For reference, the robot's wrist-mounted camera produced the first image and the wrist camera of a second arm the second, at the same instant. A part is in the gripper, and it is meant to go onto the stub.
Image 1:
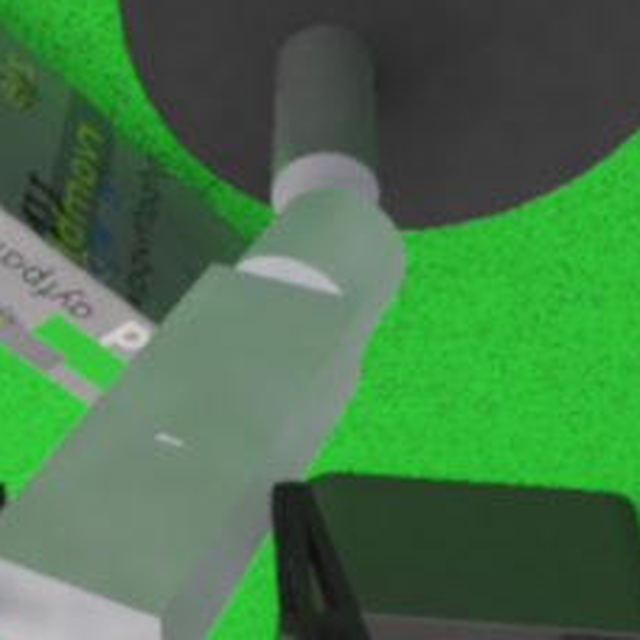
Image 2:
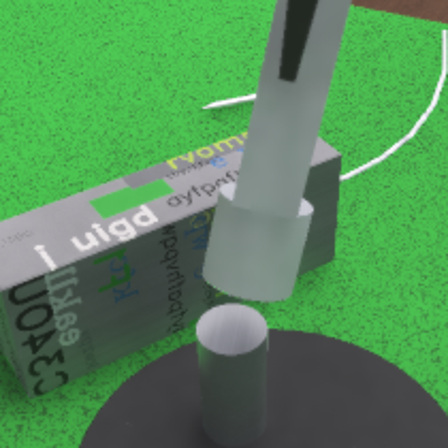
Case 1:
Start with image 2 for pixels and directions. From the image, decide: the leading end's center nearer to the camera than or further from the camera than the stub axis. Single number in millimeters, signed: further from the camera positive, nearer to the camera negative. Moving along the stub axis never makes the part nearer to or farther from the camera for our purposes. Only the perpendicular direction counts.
-3.0

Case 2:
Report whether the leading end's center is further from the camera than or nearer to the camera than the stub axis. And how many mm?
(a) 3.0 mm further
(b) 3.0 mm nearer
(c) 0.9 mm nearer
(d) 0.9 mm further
b

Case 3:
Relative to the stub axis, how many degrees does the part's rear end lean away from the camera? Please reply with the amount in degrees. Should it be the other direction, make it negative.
20

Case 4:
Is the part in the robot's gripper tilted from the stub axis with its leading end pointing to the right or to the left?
Left

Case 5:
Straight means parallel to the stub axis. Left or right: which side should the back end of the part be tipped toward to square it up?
Left
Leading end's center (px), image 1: (338, 251)
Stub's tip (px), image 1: (325, 196)
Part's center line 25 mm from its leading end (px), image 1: (285, 324)
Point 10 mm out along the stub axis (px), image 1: (325, 230)
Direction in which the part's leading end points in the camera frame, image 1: [0.44, -0.58, 0.68]
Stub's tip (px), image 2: (231, 328)
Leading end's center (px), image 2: (247, 282)
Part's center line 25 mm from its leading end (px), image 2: (267, 197)
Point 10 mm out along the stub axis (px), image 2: (231, 304)
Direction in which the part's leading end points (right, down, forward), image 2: [-0.22, 0.91, 0.36]
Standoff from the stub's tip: 21.5 mm
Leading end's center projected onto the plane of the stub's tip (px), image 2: (248, 335)
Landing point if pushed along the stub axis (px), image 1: (337, 176)

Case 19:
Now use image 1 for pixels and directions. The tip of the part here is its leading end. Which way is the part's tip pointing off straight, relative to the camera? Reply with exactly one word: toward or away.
away

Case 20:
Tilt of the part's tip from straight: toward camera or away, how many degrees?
Away, 12°
